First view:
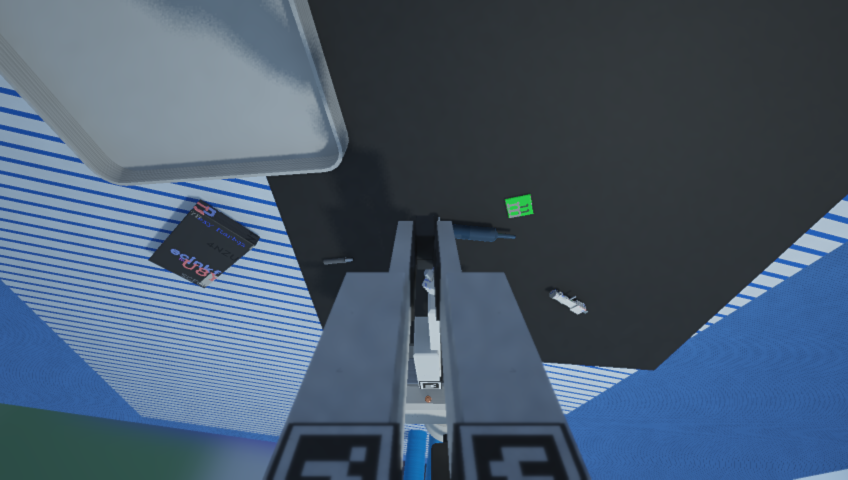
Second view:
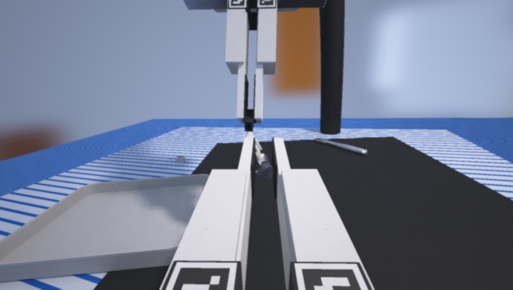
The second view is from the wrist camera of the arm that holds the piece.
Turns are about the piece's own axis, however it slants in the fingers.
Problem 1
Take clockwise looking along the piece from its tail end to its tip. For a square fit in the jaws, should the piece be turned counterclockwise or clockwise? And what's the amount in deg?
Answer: 25.4 degrees clockwise

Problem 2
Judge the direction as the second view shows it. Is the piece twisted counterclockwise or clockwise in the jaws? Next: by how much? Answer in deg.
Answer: 25.4 degrees counterclockwise

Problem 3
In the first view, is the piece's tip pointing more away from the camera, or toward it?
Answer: Toward

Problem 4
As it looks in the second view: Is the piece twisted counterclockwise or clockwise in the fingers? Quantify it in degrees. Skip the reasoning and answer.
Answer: 25.4 degrees counterclockwise

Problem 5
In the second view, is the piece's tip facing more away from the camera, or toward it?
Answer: Away
